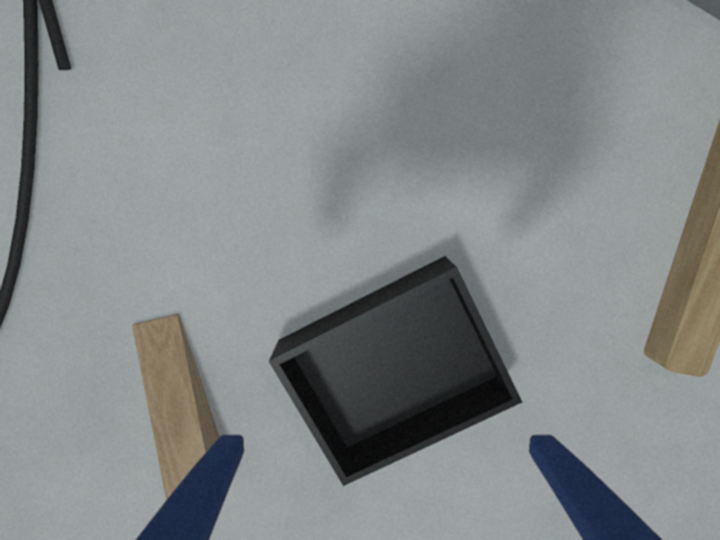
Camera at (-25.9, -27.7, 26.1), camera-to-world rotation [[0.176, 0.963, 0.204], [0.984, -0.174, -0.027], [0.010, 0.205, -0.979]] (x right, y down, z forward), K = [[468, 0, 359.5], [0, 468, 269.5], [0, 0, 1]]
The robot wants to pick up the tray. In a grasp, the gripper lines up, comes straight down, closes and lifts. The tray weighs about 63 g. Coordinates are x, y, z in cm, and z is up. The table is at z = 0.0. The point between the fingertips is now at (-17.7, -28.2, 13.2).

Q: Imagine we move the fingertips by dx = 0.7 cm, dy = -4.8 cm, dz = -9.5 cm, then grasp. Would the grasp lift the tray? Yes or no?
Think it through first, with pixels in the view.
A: Open fingertips: (199, 364) and (369, 365)
Their height above the table: 3.6 cm
Way in: clear.
Between the pads: nothing. They close 0.4 cm short of it.
Answer: No
